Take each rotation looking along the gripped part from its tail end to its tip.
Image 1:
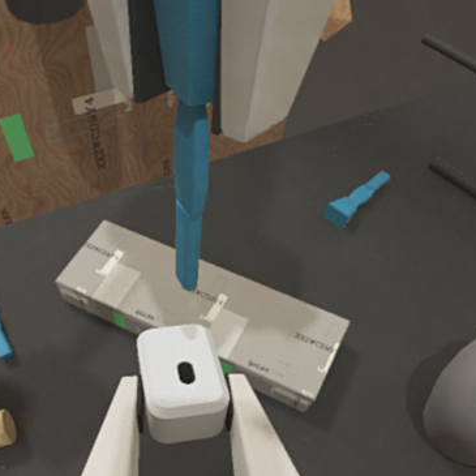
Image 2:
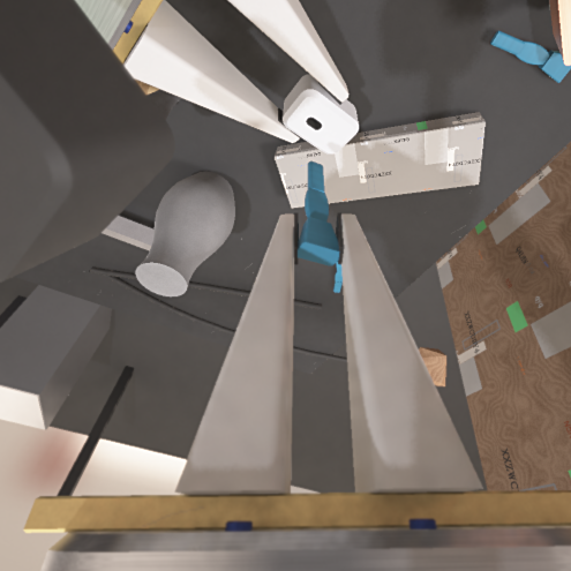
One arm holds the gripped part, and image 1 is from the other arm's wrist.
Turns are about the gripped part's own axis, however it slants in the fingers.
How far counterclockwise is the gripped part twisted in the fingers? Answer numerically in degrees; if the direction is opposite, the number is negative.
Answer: -25
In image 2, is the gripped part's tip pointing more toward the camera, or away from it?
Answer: Away
